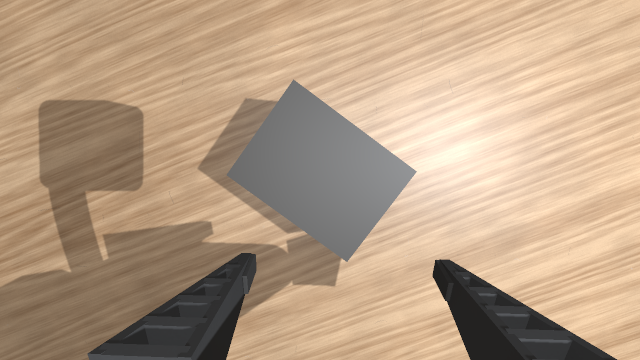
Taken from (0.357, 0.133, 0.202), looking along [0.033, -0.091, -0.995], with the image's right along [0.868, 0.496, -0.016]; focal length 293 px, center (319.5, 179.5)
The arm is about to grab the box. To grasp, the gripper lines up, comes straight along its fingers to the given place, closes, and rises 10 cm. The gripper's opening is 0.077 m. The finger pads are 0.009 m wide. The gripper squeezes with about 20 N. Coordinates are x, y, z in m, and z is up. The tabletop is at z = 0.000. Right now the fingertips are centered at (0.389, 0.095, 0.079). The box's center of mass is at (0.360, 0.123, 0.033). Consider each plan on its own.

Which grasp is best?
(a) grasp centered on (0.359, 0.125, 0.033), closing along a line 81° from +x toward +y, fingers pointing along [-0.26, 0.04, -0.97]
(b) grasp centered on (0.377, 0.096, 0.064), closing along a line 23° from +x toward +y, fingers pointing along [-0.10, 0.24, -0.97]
(a)
